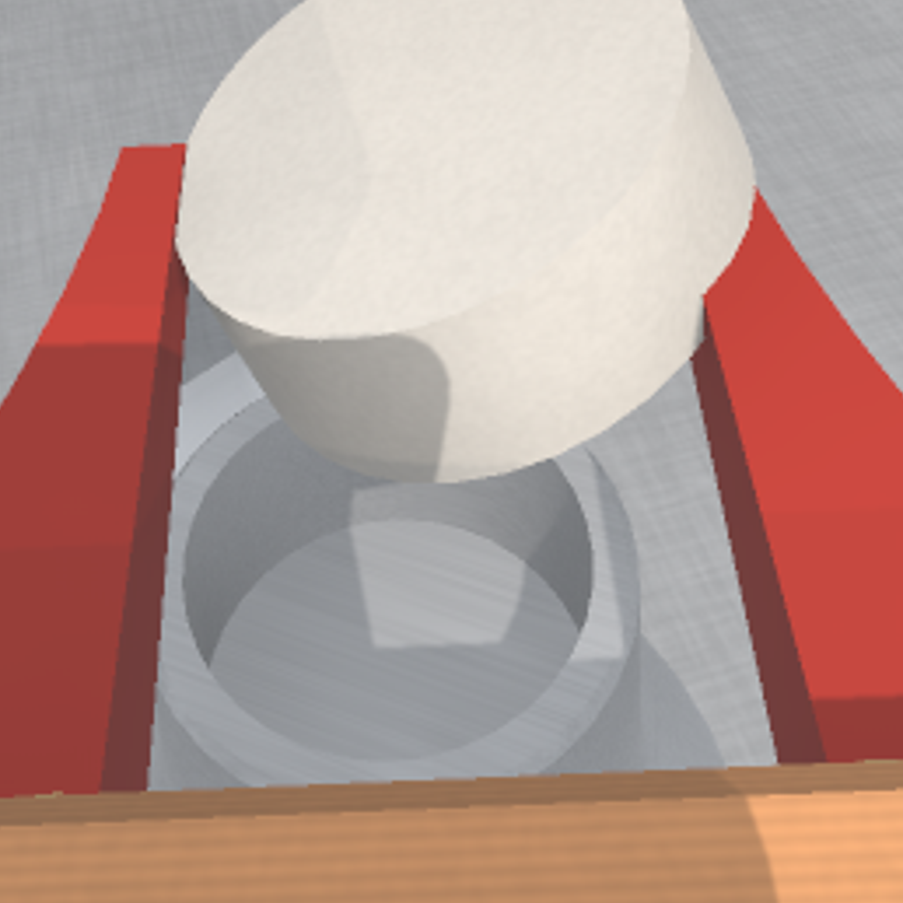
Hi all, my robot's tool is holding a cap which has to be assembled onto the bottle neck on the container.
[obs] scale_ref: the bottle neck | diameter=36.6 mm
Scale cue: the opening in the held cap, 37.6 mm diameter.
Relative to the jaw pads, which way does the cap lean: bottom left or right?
right
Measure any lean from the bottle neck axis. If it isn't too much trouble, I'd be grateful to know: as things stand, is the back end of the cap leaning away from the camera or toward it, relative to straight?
Toward
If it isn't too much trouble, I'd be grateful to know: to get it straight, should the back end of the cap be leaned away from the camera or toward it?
Away
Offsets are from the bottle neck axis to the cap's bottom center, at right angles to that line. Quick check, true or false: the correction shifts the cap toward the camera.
True
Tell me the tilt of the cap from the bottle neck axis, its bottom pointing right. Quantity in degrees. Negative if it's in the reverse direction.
+21
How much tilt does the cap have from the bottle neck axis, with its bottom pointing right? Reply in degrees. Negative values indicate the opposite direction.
+21
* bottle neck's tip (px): [386, 553]
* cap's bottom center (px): [496, 238]
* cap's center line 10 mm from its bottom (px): [444, 144]
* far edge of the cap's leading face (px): [474, 66]
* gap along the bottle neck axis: 16.1 mm
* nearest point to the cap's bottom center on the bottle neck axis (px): [372, 386]
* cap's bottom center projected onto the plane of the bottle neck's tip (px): [503, 396]
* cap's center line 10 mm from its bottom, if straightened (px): [491, 133]
